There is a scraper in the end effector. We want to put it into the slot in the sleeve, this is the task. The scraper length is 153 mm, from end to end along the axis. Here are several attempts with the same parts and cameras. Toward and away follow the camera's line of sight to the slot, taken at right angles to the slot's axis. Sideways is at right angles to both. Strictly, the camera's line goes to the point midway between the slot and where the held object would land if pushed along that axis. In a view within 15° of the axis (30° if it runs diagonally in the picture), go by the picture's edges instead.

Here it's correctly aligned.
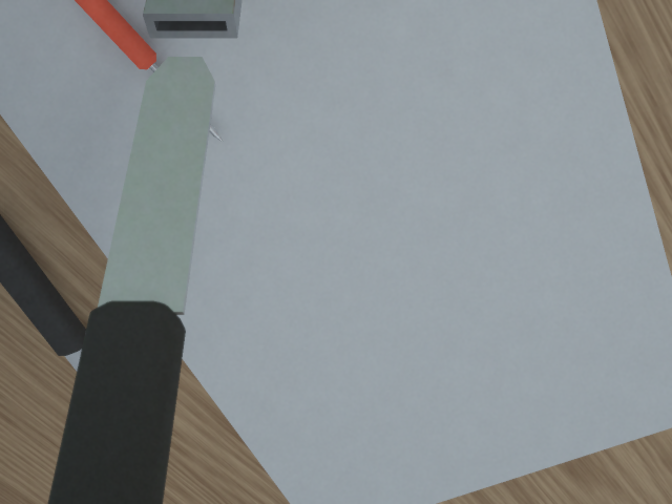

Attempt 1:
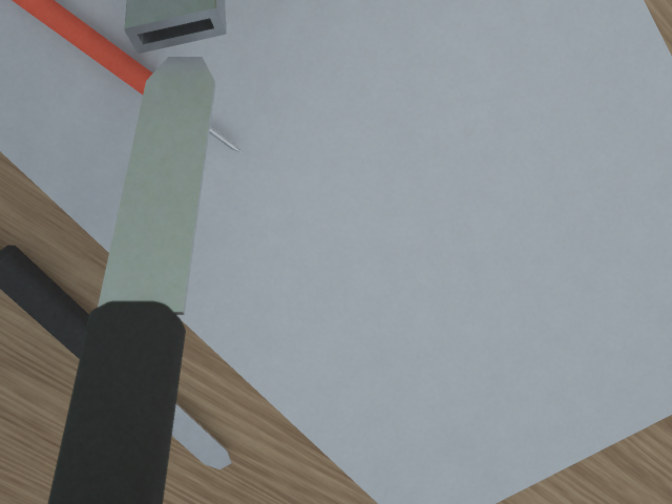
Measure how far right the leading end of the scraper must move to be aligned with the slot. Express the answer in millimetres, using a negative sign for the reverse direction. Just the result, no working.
-2.1
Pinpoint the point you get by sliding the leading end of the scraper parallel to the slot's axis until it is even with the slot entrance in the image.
(185, 49)

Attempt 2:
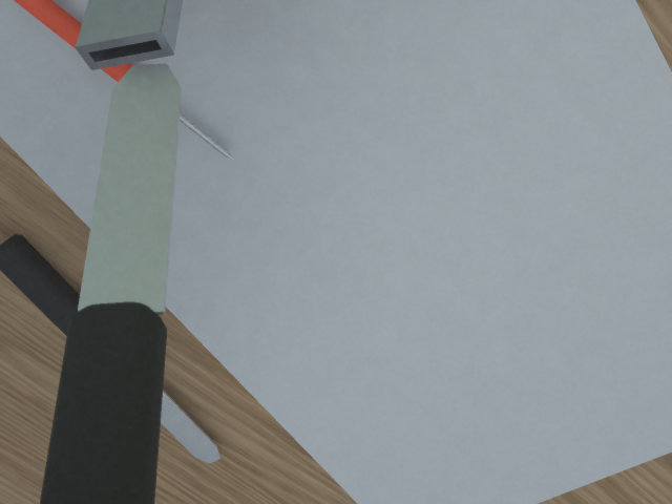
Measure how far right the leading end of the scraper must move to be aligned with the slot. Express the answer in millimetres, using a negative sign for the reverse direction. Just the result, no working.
-6.0
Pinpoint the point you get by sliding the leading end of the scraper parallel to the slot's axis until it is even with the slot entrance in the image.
(151, 56)

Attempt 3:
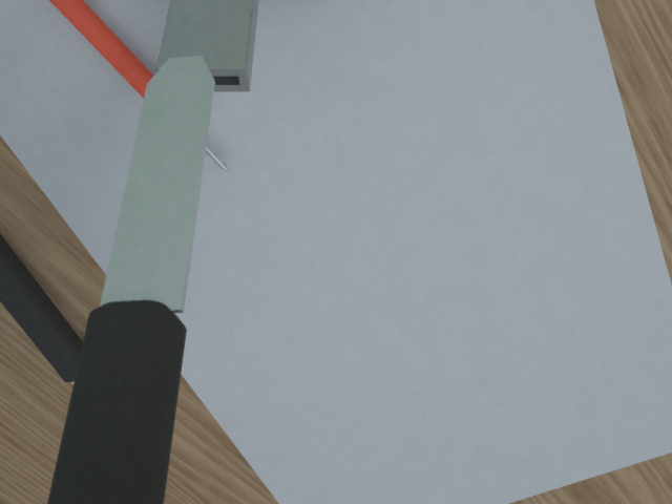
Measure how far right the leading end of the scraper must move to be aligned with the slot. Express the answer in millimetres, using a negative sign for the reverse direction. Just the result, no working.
5.0
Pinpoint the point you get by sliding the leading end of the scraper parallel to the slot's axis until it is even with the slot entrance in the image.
(185, 57)

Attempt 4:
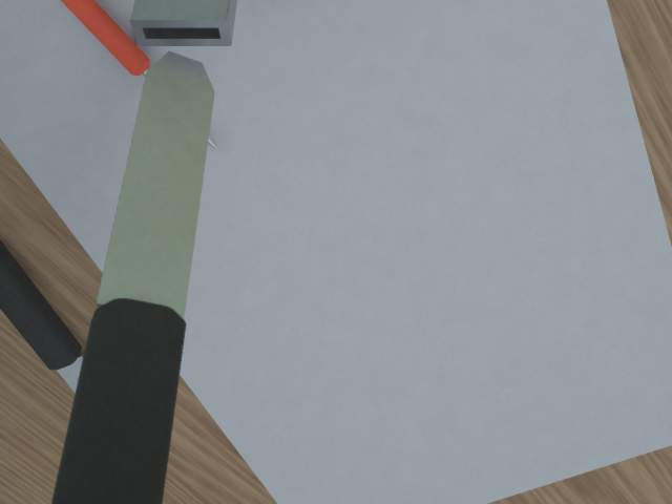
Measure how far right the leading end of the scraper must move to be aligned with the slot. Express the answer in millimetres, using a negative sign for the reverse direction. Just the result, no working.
-1.7
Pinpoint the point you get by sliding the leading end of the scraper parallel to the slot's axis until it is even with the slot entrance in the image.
(186, 52)
